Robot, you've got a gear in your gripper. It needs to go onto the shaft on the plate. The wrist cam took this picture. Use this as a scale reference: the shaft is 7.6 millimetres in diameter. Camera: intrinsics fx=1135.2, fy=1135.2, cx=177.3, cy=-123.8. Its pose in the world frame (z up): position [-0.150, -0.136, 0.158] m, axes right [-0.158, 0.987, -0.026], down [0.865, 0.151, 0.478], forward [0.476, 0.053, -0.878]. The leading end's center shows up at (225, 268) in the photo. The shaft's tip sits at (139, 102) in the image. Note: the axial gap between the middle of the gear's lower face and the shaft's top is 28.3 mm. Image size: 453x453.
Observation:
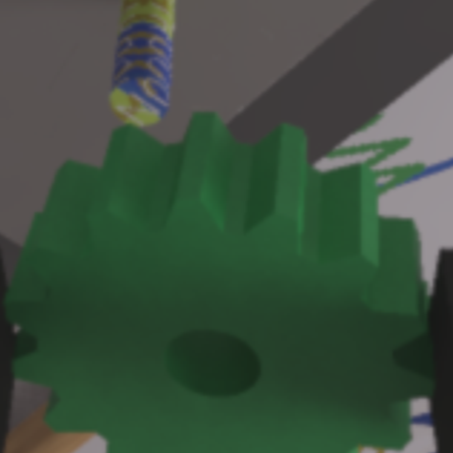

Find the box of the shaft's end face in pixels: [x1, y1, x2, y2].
[109, 79, 168, 125]

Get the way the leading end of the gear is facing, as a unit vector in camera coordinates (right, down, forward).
[0.14, -0.46, 0.87]

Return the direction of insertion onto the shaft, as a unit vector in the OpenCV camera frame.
[0.03, -0.48, 0.88]

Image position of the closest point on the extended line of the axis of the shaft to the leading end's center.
(124, 277)

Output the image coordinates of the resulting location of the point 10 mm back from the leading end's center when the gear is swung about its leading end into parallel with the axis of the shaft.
(226, 349)

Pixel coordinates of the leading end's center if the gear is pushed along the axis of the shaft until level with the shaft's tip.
(223, 93)

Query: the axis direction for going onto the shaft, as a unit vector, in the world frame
[0.00, 0.00, -1.00]

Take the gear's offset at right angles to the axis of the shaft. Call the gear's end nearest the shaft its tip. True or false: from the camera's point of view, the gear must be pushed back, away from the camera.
True

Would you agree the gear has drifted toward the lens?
Yes

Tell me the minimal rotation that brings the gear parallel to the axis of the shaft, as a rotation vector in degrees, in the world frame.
[-7, 0, 0]

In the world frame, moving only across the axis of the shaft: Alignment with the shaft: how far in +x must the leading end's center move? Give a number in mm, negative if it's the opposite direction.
3.3

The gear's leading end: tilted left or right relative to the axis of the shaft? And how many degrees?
7° right

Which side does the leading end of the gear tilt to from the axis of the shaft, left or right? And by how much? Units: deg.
7° right

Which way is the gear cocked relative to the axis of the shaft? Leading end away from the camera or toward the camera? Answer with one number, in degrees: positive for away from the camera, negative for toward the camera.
1

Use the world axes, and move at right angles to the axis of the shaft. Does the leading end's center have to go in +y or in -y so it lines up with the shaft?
-y

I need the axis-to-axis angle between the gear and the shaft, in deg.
7
